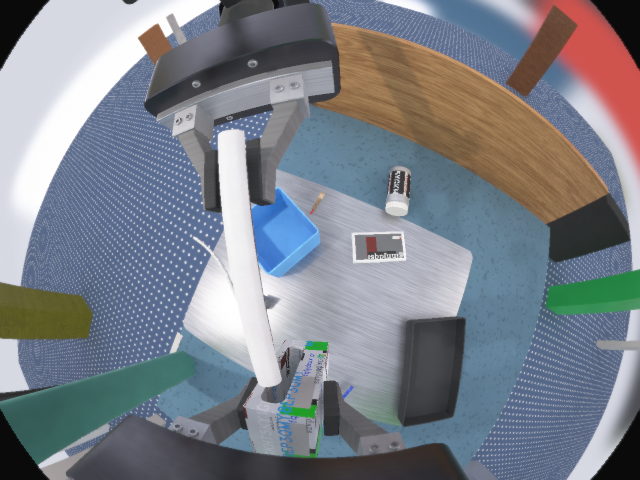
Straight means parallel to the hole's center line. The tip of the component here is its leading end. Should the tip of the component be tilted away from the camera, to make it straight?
No
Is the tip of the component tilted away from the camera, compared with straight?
Yes
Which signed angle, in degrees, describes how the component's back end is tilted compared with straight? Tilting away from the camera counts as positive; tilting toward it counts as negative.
-2°
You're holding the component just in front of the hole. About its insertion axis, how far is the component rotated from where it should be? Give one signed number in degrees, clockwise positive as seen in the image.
-22°
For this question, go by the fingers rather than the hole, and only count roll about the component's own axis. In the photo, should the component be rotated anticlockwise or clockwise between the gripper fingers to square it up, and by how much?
It should be rotated 22° clockwise between the fingers.
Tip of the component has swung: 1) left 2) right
2
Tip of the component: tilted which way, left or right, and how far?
8° to the right
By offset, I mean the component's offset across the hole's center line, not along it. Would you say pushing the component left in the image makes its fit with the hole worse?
Yes
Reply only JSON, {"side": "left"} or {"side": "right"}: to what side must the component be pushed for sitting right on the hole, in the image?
{"side": "right"}
